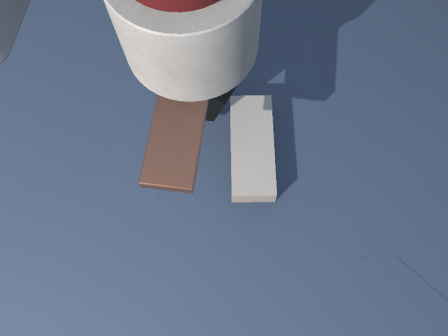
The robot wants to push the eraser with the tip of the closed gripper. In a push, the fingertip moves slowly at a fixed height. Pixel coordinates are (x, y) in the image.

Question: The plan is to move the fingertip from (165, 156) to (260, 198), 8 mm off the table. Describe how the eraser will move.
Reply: It slides, and turns counterclockwise by about 35° (seen from above).
